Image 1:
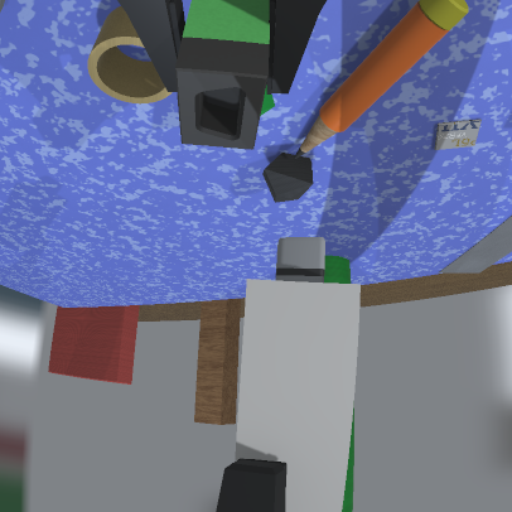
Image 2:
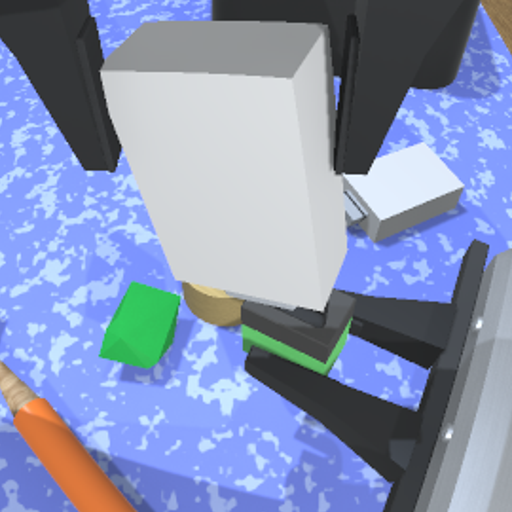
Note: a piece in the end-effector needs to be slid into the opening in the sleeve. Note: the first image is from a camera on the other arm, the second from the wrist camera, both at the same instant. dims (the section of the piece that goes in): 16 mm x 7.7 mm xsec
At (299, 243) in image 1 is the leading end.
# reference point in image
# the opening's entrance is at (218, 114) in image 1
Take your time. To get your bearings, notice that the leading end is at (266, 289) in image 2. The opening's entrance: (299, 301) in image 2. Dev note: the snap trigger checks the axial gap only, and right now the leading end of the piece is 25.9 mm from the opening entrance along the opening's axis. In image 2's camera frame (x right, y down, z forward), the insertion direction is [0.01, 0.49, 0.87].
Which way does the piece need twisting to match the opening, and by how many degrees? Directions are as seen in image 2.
Clockwise, 8°
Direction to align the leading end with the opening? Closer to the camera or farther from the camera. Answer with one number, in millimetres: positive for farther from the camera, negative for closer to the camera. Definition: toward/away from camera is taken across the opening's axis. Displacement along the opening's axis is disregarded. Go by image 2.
14.6
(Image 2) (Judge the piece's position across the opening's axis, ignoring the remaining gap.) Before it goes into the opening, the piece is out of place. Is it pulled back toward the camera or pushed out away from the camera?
Pulled back
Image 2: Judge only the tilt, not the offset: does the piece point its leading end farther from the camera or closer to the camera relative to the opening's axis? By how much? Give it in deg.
Closer, 4°
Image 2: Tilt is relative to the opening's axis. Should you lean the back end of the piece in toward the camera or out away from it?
toward
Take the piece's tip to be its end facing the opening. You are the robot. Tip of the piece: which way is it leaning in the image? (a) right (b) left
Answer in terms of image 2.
a
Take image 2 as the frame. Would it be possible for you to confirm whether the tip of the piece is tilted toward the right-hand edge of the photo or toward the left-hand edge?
It is tilted toward the right-hand edge.
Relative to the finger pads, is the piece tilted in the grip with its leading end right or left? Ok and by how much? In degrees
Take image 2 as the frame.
Right, 9°
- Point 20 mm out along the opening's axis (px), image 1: (209, 204)
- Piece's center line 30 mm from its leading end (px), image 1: (289, 411)
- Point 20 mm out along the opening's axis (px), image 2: (303, 253)
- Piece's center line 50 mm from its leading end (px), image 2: (217, 82)
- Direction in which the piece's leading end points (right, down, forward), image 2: [0.16, 0.56, 0.81]
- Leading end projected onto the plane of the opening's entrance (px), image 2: (265, 349)
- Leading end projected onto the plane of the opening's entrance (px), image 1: (298, 124)
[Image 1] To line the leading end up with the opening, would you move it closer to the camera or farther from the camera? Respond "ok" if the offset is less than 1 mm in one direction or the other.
Closer
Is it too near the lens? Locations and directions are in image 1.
No
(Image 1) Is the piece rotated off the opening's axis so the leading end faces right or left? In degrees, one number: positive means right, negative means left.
1
